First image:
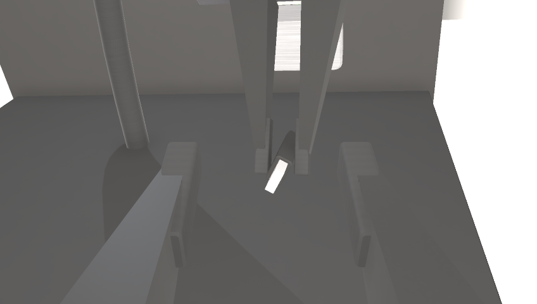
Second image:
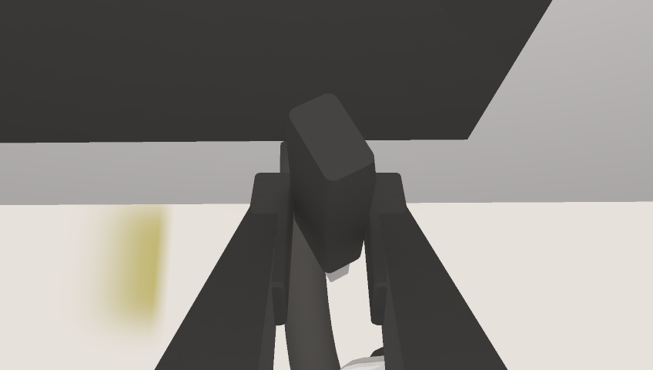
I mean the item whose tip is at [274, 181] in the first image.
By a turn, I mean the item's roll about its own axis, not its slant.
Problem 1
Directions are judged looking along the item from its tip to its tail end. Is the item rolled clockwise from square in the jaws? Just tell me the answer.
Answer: yes

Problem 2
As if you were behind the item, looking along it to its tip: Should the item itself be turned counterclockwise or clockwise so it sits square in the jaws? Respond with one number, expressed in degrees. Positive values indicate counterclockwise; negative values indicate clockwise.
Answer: -28

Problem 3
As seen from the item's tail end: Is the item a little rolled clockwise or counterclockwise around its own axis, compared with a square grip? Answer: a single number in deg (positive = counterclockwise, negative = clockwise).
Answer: +28

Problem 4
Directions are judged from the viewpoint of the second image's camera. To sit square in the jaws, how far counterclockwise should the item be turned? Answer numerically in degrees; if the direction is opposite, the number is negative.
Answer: -28

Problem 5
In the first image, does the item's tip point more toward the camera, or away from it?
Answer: toward
